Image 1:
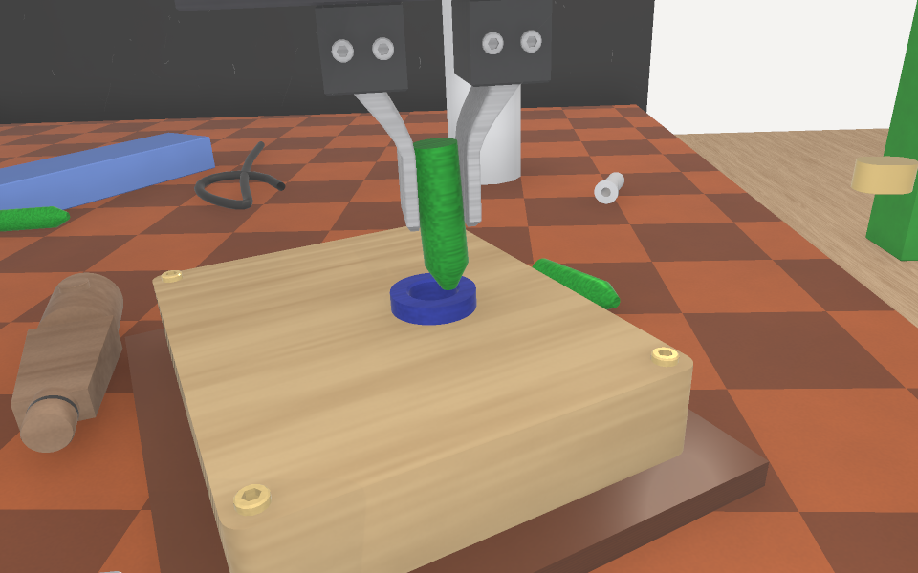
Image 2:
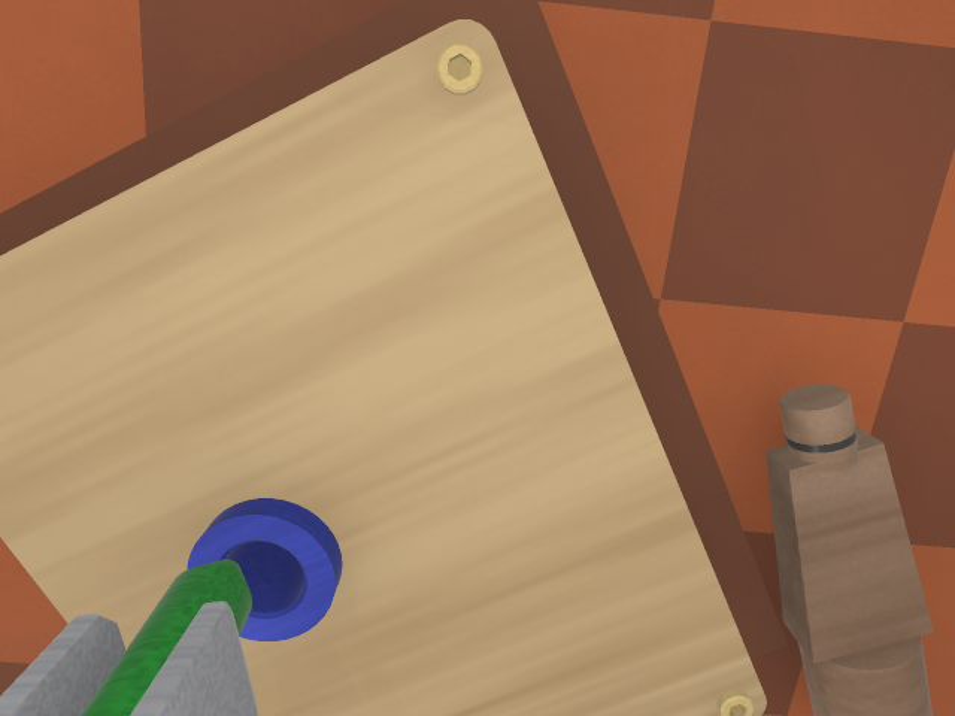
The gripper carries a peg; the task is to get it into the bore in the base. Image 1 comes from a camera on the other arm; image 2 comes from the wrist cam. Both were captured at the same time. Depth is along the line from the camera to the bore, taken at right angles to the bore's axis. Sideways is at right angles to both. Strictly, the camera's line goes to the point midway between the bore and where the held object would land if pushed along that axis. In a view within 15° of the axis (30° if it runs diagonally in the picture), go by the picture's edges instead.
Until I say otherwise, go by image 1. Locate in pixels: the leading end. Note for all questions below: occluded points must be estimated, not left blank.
(449, 287)
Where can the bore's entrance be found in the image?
(432, 289)
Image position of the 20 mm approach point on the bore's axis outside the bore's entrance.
(428, 215)
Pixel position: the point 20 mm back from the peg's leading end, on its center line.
(441, 212)
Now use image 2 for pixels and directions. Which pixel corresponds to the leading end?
(227, 570)
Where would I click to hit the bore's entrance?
(261, 580)
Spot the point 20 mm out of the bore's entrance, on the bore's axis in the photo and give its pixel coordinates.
(203, 687)
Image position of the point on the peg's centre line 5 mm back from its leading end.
(215, 592)
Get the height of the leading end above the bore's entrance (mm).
1.6 mm
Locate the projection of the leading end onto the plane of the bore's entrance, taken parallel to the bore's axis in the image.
(231, 564)
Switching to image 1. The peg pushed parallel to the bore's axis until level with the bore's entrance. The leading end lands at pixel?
(449, 292)
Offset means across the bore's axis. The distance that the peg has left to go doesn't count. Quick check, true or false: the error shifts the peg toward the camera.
True
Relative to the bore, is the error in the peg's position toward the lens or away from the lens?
Toward the lens
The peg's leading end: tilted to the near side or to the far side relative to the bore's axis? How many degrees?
0°
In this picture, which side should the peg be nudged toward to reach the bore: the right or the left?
It should be nudged toward the left.
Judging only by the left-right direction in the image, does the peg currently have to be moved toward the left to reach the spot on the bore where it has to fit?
Yes
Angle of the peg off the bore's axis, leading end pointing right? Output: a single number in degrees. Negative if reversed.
+3
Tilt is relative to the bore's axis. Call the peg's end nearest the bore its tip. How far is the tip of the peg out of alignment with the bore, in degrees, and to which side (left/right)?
3 degrees, right
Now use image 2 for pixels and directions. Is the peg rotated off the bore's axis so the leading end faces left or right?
Left
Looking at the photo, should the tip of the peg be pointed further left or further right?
It should be pointed further right.
